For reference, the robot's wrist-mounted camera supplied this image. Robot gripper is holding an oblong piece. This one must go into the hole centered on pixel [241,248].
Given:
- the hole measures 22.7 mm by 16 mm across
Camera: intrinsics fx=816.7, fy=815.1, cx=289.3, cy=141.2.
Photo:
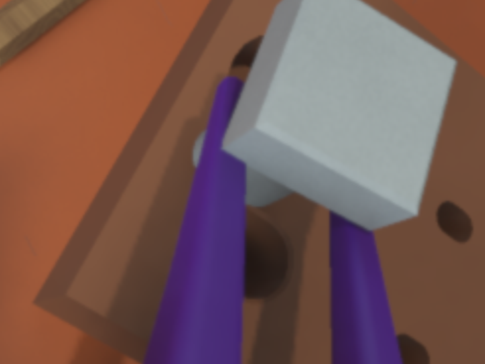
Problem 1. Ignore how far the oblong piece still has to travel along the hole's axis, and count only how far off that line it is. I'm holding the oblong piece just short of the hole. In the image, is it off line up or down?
up
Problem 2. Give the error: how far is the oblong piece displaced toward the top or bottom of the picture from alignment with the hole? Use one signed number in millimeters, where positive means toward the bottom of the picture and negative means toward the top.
-15.1 mm
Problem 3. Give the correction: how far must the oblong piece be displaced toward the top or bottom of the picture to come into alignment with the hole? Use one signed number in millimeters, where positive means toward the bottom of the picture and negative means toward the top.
+15.1 mm
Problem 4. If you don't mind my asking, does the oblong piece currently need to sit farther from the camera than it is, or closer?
closer
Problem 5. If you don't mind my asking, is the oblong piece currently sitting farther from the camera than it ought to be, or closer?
farther
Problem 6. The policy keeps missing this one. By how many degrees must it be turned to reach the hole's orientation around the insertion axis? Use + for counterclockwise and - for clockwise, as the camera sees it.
-5°
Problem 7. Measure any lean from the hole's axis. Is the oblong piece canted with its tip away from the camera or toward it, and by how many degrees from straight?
Tip away from the camera, 3°
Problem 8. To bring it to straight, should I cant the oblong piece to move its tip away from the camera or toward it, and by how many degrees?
Tip toward the camera, 3°
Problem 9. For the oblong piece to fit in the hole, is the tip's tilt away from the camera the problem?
Yes
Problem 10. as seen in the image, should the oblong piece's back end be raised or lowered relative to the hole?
it should be lowered.
